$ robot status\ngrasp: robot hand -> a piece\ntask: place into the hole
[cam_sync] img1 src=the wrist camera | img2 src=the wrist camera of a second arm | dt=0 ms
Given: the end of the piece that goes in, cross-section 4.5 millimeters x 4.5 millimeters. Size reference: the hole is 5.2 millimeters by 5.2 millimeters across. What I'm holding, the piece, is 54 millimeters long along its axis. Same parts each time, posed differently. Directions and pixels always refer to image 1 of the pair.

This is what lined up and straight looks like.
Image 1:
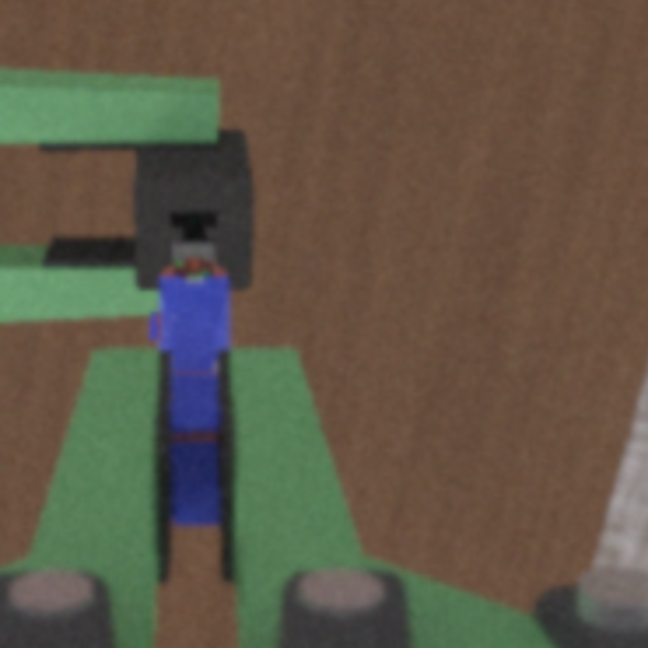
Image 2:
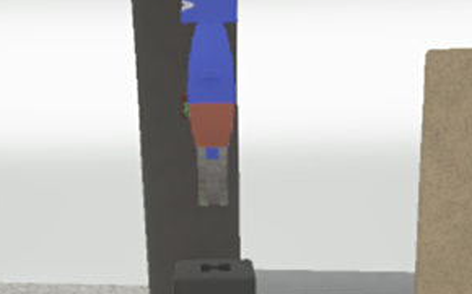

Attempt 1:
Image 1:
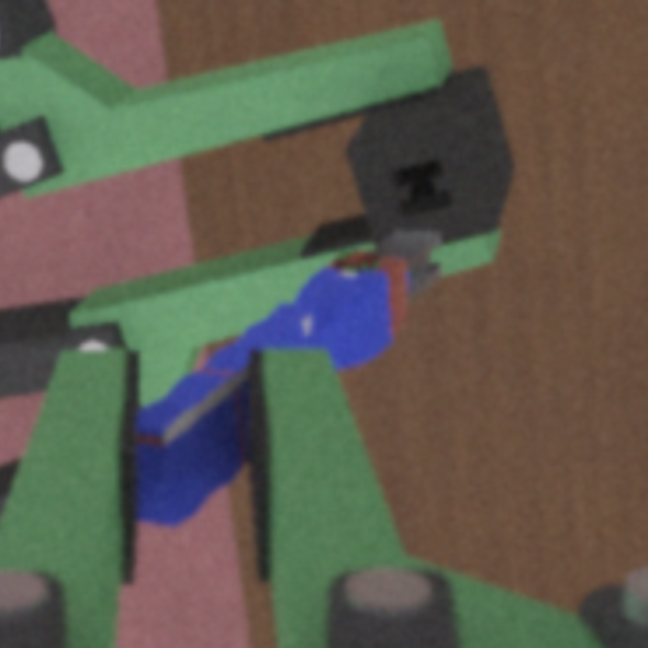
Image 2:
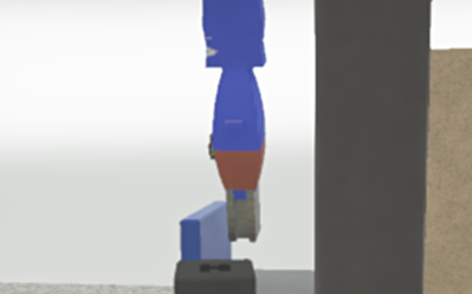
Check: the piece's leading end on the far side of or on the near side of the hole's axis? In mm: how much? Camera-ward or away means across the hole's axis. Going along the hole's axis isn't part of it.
Far side, 4.5 mm

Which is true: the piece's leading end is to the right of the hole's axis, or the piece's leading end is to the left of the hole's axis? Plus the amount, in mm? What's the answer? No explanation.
Right, 2.4 mm

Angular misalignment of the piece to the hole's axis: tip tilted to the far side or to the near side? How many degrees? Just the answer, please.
Near side, 6.8°

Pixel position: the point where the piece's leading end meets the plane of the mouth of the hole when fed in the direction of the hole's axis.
[427, 235]

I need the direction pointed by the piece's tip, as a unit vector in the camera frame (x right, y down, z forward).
[0.49, -0.35, 0.80]

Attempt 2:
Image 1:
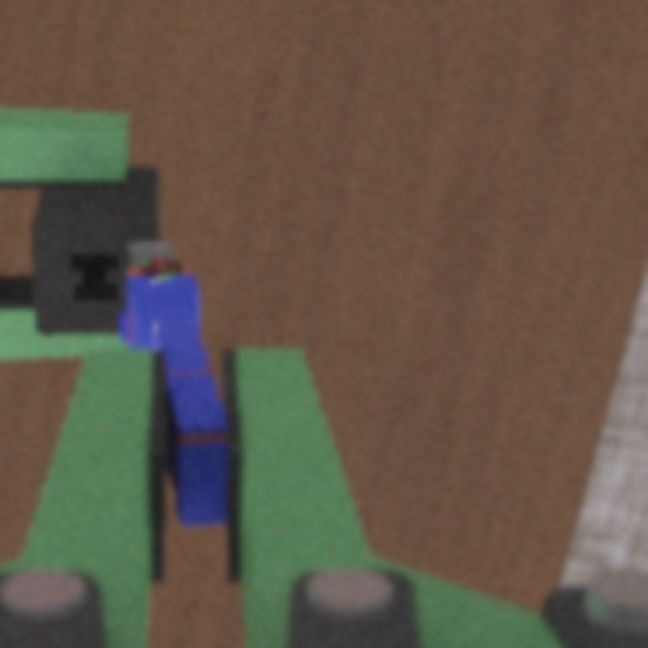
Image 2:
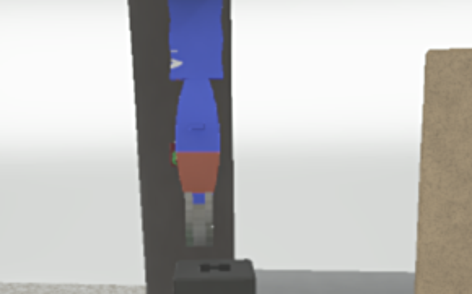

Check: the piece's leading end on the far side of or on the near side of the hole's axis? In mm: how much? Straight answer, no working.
Near side, 3.2 mm

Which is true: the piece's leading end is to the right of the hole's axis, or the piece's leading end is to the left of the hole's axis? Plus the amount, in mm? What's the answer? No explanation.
Right, 5.5 mm

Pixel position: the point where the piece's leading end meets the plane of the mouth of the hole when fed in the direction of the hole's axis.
[149, 255]

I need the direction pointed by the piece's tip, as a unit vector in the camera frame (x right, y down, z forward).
[-0.09, -0.34, 0.94]

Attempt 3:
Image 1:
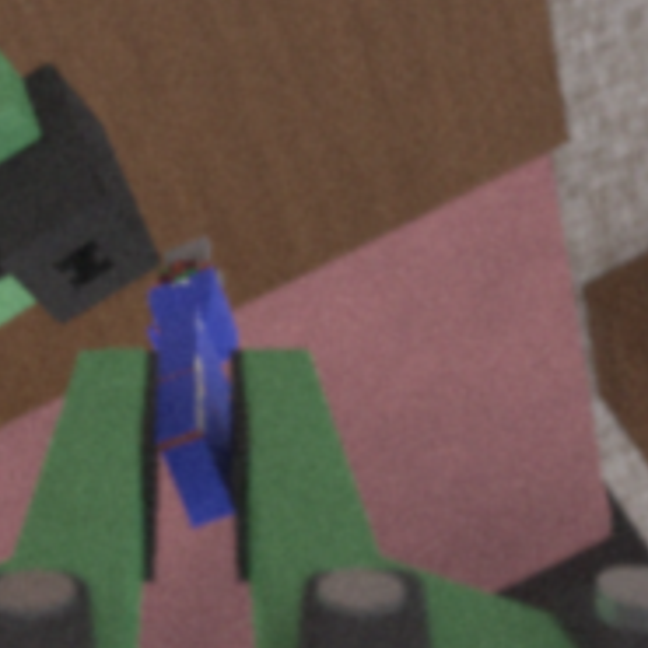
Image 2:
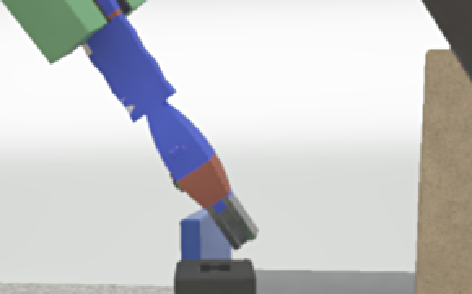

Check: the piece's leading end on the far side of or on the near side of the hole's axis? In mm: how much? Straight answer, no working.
Far side, 3.6 mm

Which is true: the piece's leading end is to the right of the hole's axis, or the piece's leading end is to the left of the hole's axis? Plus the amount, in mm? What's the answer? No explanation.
Right, 10.6 mm

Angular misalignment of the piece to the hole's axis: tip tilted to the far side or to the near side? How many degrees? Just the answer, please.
Far side, 32.5°

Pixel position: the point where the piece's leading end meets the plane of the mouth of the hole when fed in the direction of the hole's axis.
[186, 247]

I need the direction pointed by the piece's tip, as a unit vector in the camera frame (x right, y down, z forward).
[0.01, -0.33, 0.94]

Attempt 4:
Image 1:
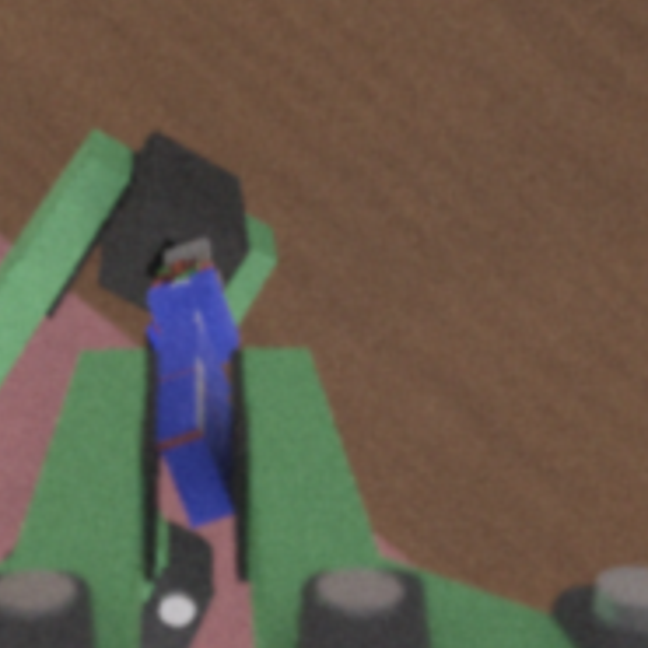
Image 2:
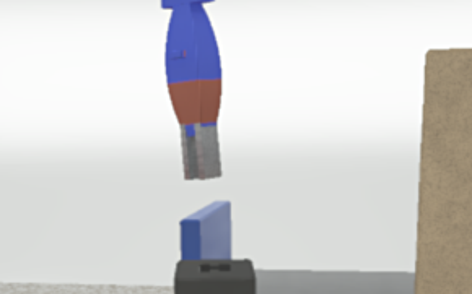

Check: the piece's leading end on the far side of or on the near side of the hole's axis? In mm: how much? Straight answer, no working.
Near side, 6.1 mm

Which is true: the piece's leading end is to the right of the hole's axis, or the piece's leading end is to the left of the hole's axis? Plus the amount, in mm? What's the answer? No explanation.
Right, 2.1 mm

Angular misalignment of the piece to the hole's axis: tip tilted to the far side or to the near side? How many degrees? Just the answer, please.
Far side, 5.5°

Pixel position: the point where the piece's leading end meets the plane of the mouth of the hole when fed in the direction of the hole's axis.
[190, 215]

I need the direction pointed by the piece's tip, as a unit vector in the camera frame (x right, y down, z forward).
[0.01, -0.33, 0.94]

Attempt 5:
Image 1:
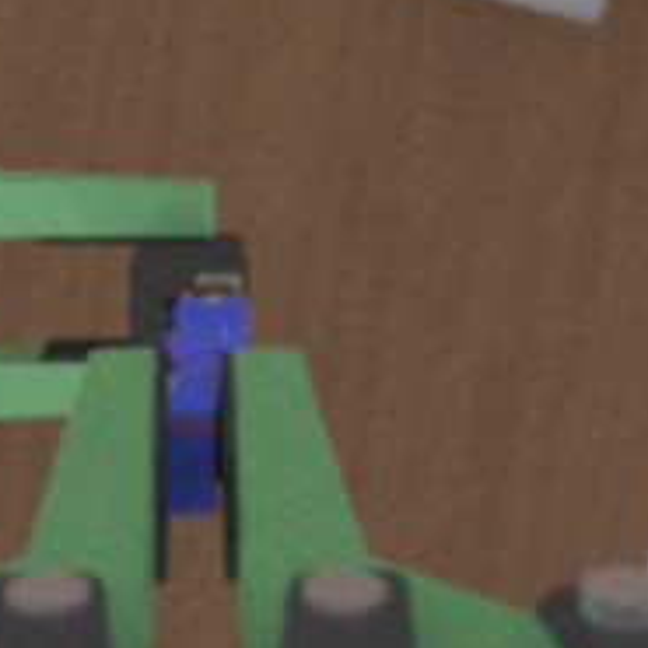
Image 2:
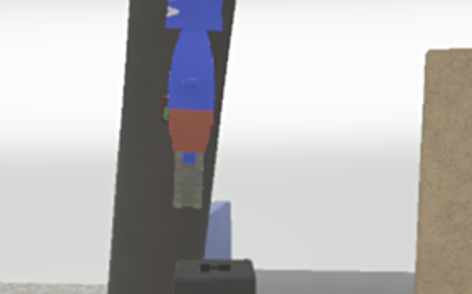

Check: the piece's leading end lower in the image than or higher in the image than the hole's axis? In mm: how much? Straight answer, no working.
Higher, 4.3 mm

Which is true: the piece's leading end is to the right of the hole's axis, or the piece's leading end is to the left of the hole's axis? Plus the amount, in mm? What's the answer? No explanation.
Right, 3.2 mm

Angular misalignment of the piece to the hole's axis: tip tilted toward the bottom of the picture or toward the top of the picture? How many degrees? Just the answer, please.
Up, 3.8°

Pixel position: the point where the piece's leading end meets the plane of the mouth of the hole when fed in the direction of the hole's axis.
[218, 280]

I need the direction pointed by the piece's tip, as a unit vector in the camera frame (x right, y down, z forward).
[0.07, -0.26, 0.96]
